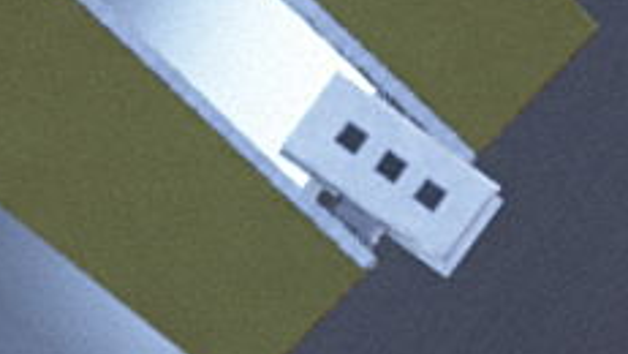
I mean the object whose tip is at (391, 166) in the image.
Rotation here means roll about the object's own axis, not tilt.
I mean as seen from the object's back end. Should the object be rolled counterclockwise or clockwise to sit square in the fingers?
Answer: Counterclockwise
